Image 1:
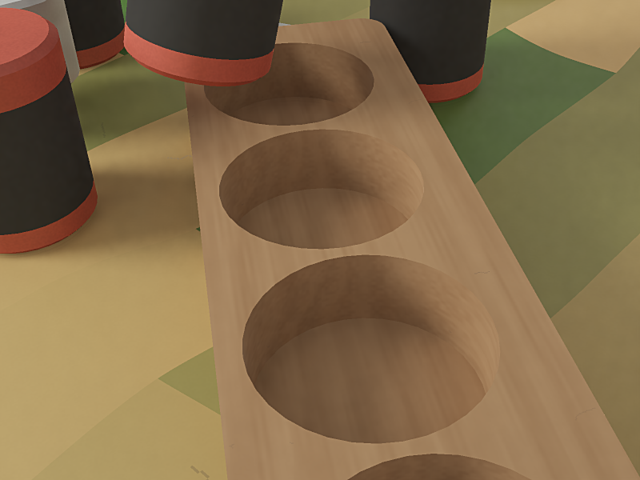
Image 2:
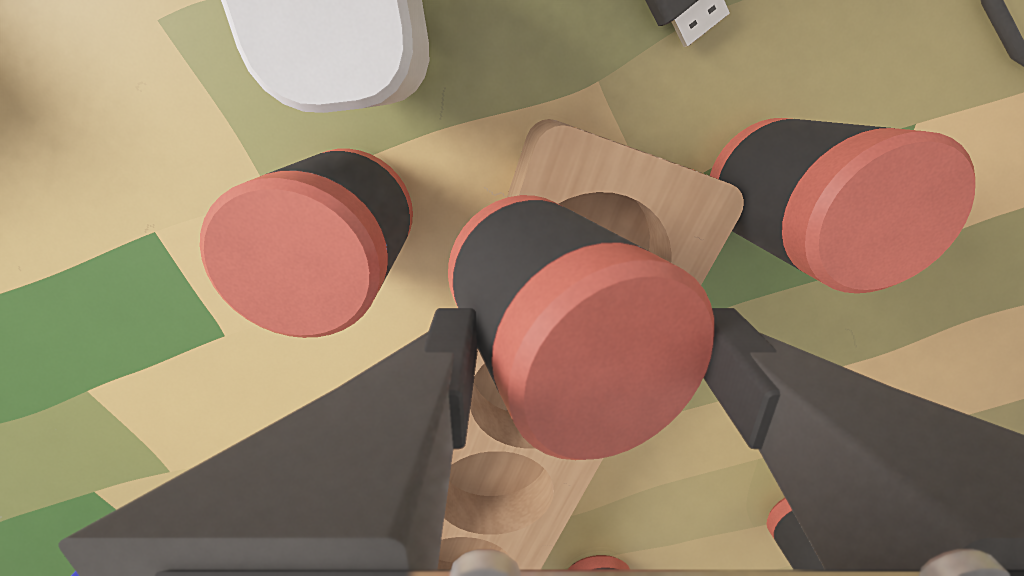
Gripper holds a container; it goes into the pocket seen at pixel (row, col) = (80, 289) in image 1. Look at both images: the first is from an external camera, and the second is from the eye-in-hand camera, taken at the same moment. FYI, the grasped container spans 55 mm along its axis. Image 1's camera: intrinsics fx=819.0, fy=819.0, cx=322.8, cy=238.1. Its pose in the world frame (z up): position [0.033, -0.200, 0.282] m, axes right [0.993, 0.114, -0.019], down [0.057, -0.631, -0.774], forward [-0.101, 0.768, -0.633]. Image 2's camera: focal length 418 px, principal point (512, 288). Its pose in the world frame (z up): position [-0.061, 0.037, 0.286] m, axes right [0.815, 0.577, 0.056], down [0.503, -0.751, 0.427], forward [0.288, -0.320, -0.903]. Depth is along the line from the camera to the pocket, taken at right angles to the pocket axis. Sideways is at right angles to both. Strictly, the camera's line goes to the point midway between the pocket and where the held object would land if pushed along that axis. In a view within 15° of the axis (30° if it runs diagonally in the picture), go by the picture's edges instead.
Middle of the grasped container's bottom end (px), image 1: (197, 59)
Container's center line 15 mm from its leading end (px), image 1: (204, 7)
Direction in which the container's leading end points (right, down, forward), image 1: [-0.21, 0.84, 0.50]
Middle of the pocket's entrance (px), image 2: (593, 270)
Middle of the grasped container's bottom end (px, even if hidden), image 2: (517, 265)
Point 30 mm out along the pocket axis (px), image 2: (620, 316)
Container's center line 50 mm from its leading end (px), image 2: (608, 359)
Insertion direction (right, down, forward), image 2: [-0.06, -0.43, 0.90]
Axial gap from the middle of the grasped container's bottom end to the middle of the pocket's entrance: 10.5 mm
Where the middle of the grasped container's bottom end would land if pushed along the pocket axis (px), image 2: (515, 252)
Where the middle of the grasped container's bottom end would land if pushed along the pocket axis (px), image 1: (201, 92)
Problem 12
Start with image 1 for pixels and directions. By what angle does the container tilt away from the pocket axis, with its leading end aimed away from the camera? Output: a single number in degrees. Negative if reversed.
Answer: -7
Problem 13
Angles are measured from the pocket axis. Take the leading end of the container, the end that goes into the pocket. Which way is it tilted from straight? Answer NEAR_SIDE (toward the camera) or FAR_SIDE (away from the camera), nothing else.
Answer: NEAR_SIDE
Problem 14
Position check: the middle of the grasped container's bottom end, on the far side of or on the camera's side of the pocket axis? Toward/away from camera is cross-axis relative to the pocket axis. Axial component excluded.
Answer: Camera's side
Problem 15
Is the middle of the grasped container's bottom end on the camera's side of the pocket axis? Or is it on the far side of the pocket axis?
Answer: Camera's side
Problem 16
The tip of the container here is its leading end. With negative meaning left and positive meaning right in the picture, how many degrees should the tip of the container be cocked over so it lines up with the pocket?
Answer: 14°
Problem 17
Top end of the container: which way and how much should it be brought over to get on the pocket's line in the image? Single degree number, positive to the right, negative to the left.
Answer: -14°
